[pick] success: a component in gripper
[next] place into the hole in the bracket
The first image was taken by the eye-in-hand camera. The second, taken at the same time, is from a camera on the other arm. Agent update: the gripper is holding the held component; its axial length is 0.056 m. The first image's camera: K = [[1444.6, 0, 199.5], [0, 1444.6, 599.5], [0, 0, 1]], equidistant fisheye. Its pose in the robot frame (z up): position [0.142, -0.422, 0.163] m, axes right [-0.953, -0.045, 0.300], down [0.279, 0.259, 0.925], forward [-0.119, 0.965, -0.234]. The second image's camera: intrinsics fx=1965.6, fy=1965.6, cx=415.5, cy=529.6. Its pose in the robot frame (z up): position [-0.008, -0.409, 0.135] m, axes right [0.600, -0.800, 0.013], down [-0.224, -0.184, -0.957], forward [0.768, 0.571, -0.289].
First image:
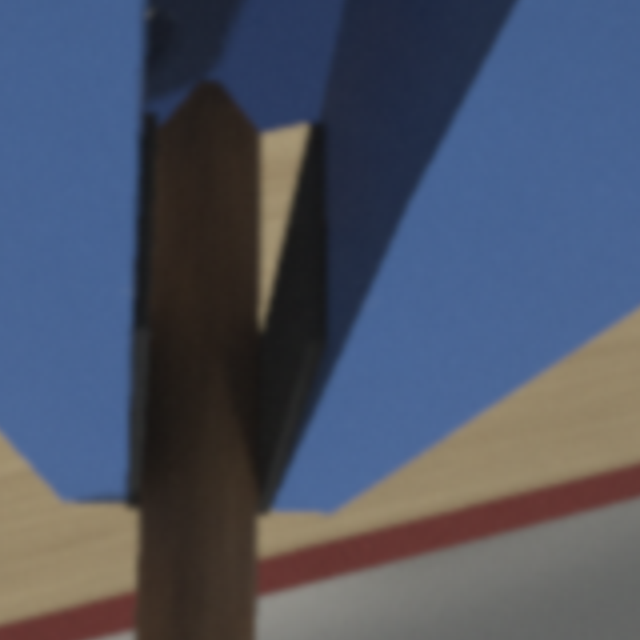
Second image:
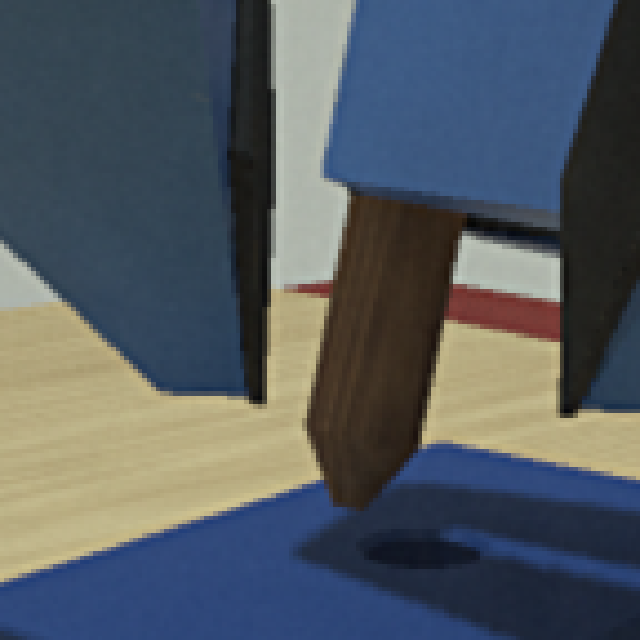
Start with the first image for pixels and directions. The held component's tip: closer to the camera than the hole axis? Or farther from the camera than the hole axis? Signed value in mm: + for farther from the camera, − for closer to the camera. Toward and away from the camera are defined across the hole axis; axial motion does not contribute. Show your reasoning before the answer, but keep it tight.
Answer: The first image: tip at [209, 87], hole at [124, 49]
The second image: tip at [348, 508], hole at [423, 547]
Let g be the gap along the axis, d the offset away from the first image's camera, and s the offset to the right in the first image
s ≈ 6.0 mm
In the first image it looks 6.0 mm out along the axis: 0.82 g + 0.58 d - 0.02 s = 6.0
In the second image it looks -6.3 mm across the axis (right is positive): -0.92 d - 0.39 s = -6.3
Solving: g = 4.4 mm, d = 4.3 mm
Answer: +4.3

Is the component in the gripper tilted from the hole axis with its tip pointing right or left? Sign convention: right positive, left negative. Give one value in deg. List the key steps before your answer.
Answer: Tip at [209, 87]
50 mm back along its center line: [195, 615]
If it were straight, that would be at [397, 587]
The difference has a component of 198.6 px left
At about 12.48 px/mm, that's 198.6 / 12.48 = 15.9 mm
Its tail end leans asin(15.9 / 50) = 19° that way, so its tip points right
Answer: +19
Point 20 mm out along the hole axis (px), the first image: [190, 228]
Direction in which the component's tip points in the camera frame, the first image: [0.02, -0.97, 0.24]
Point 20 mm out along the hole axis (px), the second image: [427, 315]
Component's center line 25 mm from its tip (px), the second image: [406, 210]
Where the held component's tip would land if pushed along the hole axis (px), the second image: [348, 560]
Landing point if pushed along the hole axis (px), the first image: [195, 50]

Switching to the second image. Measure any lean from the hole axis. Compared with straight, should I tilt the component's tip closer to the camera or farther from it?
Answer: Farther from the camera.

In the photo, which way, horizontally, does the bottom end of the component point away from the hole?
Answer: Left

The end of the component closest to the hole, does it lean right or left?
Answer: It leans left.
